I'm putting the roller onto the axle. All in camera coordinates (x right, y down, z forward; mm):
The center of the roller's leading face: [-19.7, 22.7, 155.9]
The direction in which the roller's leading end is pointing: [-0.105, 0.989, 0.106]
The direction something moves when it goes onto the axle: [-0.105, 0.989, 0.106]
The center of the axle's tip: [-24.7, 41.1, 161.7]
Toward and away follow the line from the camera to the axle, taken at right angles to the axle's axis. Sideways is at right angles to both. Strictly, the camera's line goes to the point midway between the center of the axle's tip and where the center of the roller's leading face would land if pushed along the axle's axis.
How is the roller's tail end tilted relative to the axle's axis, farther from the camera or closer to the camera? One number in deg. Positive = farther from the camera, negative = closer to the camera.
0.0
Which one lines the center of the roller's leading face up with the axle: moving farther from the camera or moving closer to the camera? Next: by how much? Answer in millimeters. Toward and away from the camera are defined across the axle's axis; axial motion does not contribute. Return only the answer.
Farther, 4.1 mm
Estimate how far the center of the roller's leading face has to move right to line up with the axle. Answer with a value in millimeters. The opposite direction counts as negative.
-2.6
